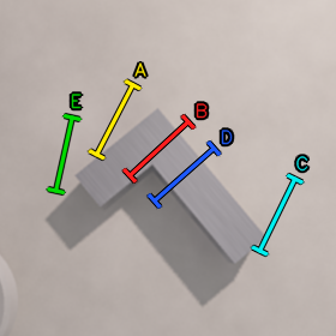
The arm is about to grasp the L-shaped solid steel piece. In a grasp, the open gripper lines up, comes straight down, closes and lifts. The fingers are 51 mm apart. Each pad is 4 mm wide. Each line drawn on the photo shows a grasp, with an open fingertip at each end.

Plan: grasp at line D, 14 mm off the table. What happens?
It's held firmly, and lifts cleanly.
